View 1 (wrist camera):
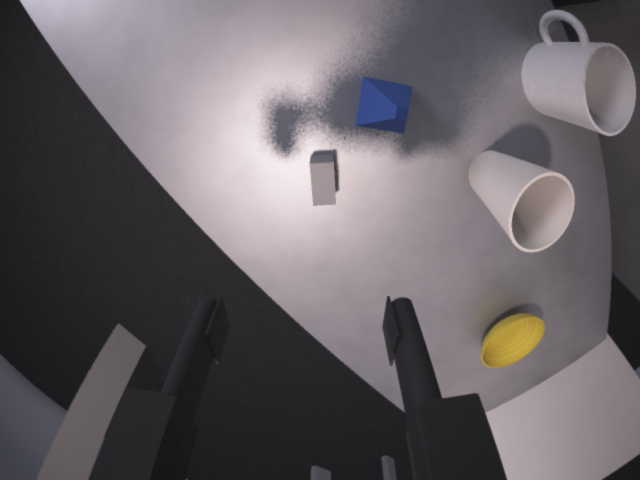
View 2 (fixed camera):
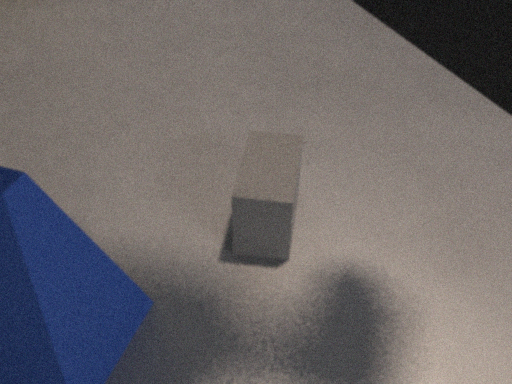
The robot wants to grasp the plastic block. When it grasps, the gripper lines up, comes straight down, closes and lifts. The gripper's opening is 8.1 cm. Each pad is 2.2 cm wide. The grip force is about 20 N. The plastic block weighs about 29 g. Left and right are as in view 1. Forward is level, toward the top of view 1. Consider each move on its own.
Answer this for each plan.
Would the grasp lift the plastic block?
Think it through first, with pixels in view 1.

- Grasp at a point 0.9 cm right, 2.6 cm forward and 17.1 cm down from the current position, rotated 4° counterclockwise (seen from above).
Open fingertips: [279, 169] and [364, 161]
Their height above the table: 3.3 cm
Way in: clear.
Between the pads: nothing. They close 0.2 cm short of it.
Answer: No

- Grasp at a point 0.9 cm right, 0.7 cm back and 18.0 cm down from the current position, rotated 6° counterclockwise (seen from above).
Open fingertips: [283, 198] and [362, 190]
Their height above the table: 2.4 cm
Way in: clear.
The fingers overlap it by 0.7 cm from their tips.
Width at the pads: 2.3 cm
Once gripped, the pads press on it head-on.
Weight: about 29 g
Center of mass: [323, 179], 1.4 cm horizontally from the middle of where it's gripped
The pads can hold that.
Answer: Yes

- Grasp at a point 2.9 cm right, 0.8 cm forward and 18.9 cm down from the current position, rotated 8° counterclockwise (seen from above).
Open fingertips: [302, 182] and [380, 172]
Their height above the table: 1.5 cm
Way in: clear.
The fingers overlap it by 1.6 cm from their tips.
Width at the pads: 2.3 cm
Once gripped, the pads press on it head-on.
Weight: about 29 g
Center of mass: [323, 179], 0.0 cm horizontally from the middle of where it's gripped
The pads can hold that.
Answer: Yes

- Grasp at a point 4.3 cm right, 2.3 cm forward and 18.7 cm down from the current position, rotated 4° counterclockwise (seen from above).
Open fingertips: [315, 167] and [394, 162]
Their height above the table: 1.7 cm
Way in: a finger hits the plastic block at [315, 181].
Answer: No
